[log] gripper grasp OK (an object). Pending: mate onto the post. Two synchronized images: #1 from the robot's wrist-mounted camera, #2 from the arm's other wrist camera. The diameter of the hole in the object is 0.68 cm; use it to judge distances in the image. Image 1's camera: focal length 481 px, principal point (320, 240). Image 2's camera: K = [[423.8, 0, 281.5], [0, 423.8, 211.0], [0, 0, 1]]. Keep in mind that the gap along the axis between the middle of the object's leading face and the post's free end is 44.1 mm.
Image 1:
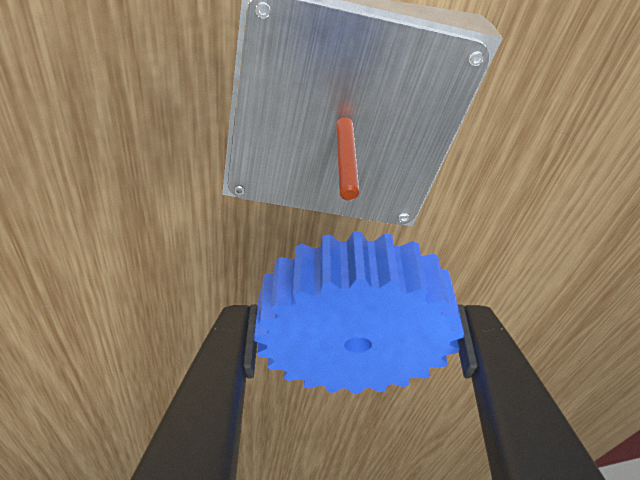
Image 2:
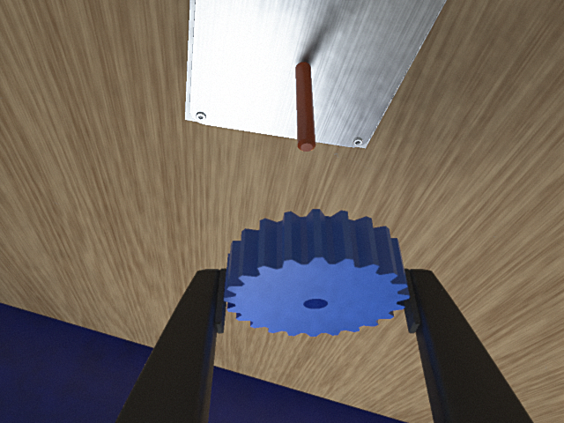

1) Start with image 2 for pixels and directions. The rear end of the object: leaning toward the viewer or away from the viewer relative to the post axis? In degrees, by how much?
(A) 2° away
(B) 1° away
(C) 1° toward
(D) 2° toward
D
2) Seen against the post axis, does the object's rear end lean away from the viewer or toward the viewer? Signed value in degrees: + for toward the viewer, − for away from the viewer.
2
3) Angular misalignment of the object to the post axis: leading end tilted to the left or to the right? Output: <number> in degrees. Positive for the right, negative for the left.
0
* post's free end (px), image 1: (349, 195)
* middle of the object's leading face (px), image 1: (355, 299)
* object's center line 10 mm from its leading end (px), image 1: (357, 331)
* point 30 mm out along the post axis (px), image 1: (354, 261)
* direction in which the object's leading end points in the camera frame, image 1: [0.00, -0.72, 0.70]
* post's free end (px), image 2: (306, 147)
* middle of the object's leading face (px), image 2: (313, 259)
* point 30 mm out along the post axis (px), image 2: (309, 218)
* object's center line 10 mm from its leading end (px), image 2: (315, 291)
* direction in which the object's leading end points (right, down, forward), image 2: [0.00, -0.80, 0.60]
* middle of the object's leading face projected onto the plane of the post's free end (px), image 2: (308, 149)
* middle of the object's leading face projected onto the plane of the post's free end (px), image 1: (348, 193)
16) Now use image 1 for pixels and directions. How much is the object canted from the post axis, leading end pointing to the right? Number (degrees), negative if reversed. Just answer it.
0
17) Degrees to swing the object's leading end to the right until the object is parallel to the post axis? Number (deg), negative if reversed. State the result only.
0
